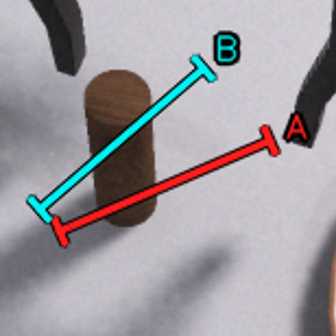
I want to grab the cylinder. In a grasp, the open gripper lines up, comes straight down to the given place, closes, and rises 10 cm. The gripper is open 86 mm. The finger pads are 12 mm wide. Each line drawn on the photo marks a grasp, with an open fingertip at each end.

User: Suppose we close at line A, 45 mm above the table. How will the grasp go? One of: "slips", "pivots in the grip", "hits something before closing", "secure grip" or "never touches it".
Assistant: never touches it
